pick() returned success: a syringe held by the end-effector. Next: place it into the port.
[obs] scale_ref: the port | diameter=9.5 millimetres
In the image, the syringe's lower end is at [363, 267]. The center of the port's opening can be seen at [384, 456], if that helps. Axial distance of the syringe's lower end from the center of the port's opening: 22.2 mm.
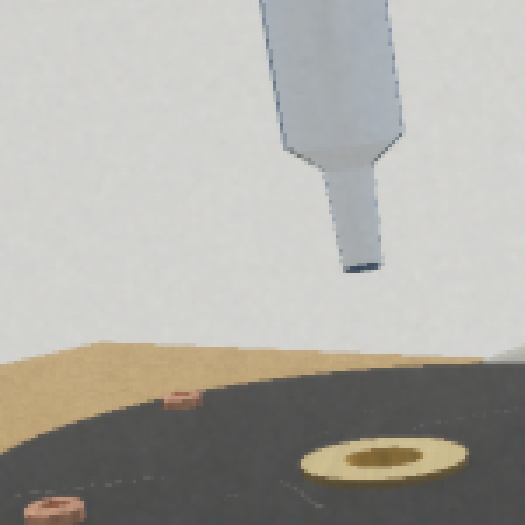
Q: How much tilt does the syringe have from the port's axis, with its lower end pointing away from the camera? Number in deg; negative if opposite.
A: 6
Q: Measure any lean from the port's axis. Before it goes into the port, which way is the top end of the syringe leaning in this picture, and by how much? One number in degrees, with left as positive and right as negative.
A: 5°
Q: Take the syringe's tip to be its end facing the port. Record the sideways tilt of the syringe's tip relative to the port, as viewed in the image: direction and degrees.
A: Right, 5°
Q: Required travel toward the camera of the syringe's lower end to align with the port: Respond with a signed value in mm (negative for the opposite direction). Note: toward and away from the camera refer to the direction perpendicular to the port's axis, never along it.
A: 1.4
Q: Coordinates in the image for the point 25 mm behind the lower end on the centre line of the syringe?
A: [330, 43]
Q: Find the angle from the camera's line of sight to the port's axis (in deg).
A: 76°
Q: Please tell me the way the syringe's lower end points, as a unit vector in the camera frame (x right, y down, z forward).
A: [0.11, 0.94, 0.31]
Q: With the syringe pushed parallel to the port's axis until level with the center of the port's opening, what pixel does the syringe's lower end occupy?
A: [376, 454]
